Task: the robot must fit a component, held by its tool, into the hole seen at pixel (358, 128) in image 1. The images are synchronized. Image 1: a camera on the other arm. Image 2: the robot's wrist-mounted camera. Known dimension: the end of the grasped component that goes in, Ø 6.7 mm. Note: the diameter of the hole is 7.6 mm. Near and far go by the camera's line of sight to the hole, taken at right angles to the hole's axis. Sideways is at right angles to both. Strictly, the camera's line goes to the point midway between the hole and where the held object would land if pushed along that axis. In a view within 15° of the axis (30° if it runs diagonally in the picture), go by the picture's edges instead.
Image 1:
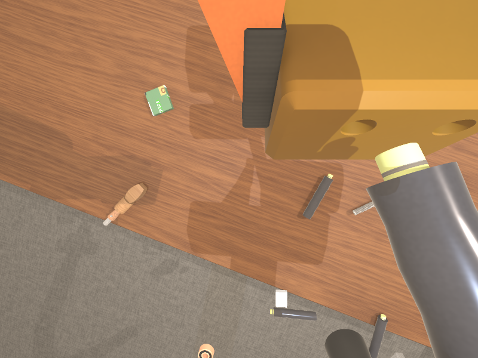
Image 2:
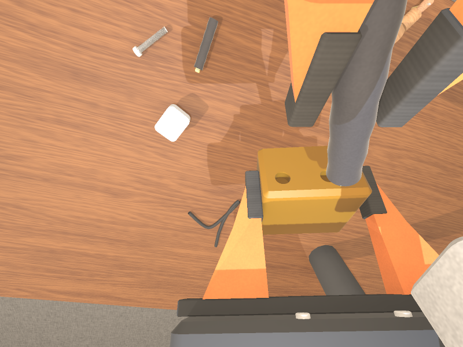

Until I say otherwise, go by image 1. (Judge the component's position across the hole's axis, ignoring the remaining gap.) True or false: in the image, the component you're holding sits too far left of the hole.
False
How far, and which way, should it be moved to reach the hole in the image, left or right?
5.5 mm left
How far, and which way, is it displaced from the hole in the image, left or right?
5.5 mm right
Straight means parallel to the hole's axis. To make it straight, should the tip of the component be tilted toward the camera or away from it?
The tip should be tilted 8° away from the camera.
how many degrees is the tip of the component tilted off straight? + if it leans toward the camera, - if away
+8°
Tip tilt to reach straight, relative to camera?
8° away from the camera.
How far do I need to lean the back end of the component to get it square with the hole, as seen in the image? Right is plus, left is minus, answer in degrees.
-11°
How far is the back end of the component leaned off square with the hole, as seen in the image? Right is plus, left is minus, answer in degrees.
11°
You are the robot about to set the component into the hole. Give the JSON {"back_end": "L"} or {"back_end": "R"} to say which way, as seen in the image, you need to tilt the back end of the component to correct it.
{"back_end": "L"}
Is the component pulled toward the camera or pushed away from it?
pulled
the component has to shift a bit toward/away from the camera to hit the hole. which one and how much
away, 8.5 mm
